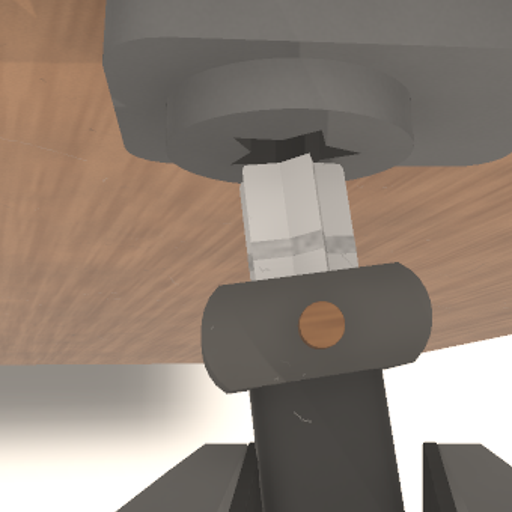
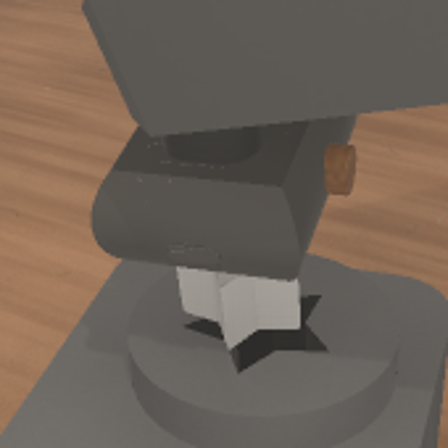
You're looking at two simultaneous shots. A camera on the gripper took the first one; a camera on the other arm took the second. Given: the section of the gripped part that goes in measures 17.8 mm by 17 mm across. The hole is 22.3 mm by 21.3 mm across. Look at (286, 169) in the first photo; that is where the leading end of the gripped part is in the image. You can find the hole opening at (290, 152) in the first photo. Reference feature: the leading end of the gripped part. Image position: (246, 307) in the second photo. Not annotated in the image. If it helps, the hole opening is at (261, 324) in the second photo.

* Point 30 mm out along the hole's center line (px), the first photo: (294, 341)
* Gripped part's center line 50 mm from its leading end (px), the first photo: (331, 495)
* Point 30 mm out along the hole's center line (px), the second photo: (257, 143)
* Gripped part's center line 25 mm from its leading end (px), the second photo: (232, 170)
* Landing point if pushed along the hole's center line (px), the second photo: (247, 319)
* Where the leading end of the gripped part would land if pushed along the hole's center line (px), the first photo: (286, 156)
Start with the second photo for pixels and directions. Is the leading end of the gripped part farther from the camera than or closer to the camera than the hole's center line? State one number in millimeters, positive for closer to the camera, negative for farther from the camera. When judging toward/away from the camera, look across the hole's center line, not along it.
-1.2
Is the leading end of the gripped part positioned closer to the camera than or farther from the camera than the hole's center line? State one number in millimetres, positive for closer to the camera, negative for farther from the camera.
-1.2
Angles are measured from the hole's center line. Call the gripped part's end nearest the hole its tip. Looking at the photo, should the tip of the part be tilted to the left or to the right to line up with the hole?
To the left.
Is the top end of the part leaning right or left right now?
Left
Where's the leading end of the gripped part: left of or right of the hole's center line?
Left
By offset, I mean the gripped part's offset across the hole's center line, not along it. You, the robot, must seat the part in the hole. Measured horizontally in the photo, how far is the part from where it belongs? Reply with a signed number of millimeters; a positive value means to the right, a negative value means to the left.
-2.0 mm
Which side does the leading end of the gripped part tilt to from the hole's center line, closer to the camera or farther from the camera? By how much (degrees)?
Farther, 6 degrees
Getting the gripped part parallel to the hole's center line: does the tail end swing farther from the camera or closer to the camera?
Farther
